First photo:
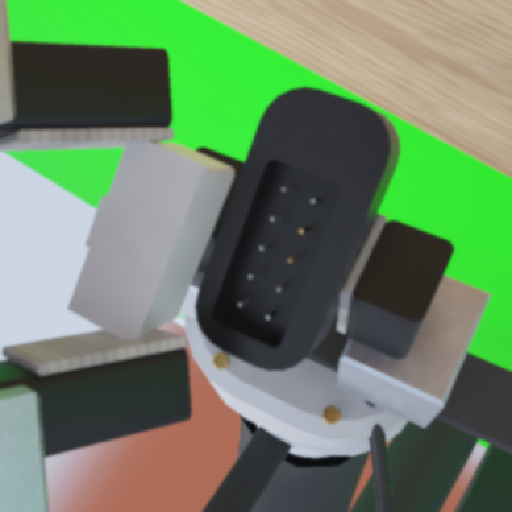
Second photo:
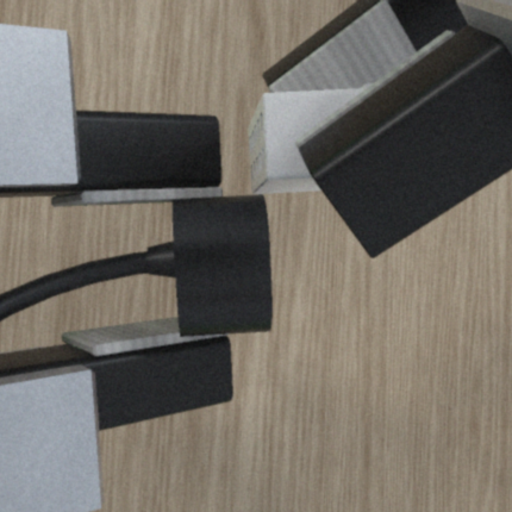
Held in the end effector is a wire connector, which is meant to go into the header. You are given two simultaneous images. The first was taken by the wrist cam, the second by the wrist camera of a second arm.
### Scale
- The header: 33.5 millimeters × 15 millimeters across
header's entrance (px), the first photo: (273,255)
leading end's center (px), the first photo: (174,232)
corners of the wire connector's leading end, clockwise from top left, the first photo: (172,140), (237,169), (176,322), (116,290)
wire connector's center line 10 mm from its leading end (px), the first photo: (153,237)
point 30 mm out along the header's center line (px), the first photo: (220,277)
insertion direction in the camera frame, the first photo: [0.40, -0.11, 0.91]
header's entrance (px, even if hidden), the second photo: (258,254)
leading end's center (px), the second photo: (256,150)
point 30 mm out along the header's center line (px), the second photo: (408,246)
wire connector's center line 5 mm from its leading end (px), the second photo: (282,148)
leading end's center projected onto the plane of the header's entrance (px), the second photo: (255,150)
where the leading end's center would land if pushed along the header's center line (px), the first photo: (174,232)

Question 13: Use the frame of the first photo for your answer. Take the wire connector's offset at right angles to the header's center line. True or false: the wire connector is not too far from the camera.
False

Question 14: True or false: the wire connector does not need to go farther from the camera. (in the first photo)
True

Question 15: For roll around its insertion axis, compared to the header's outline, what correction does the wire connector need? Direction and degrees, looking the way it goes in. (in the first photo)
Counterclockwise 2°

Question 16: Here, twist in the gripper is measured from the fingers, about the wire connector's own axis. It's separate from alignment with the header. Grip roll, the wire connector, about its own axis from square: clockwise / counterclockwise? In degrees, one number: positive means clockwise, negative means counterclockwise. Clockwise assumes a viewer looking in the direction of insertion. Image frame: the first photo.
27

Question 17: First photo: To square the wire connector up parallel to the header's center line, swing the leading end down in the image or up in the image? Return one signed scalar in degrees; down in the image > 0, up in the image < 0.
0

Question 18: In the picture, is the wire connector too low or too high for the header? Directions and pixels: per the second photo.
It's too high in the picture.
